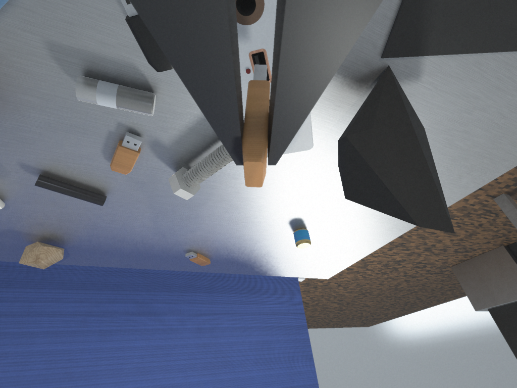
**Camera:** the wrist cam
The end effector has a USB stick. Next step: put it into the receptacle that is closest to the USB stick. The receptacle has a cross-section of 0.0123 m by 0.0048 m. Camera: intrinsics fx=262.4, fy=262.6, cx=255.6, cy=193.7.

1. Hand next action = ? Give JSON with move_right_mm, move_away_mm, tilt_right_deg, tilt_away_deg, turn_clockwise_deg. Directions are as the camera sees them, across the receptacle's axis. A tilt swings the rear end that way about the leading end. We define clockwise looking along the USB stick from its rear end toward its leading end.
{"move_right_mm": 0.2, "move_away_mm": 1.0, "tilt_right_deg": 3, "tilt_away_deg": -4, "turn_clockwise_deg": -14}
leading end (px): (260, 79)
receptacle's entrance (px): (260, 67)
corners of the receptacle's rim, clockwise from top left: (251, 54), (263, 51), (269, 80), (258, 83)
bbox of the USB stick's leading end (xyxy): [254, 63, 267, 93]
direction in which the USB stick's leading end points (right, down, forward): [0.05, -0.85, 0.52]

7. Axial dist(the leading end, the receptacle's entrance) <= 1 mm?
no
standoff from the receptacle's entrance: 9.7 mm
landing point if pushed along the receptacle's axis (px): (260, 65)
